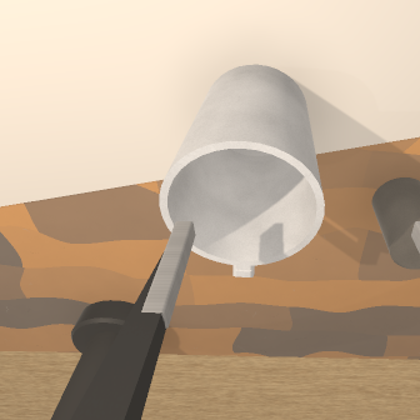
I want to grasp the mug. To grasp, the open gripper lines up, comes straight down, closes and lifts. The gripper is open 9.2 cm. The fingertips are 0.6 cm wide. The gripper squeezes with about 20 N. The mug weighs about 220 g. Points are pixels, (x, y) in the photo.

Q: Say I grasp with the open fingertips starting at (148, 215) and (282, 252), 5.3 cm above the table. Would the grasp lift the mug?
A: No
